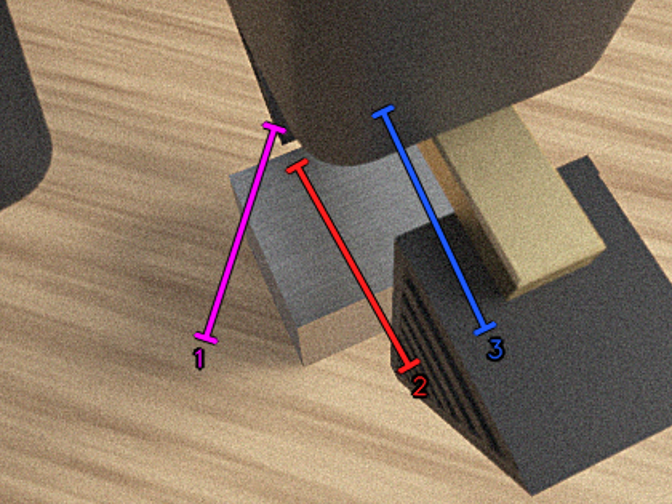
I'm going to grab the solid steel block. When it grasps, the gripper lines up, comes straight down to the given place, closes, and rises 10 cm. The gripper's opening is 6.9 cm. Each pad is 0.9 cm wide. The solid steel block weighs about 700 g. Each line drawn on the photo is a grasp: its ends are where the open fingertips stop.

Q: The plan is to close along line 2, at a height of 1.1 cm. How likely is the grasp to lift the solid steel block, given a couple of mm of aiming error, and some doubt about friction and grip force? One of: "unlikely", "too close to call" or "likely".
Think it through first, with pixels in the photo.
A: Open fingertips: [297, 166] and [409, 366]
Way in: clear.
The fingers overlap it by 3.4 cm from their tips.
Width at the pads: 4.2 cm
Once gripped, the pads press on it head-on.
Weight: about 700 g
Center of mass: [348, 246], 0.1 cm horizontally from the middle of where it's gripped
The pads can hold that.
Answer: likely
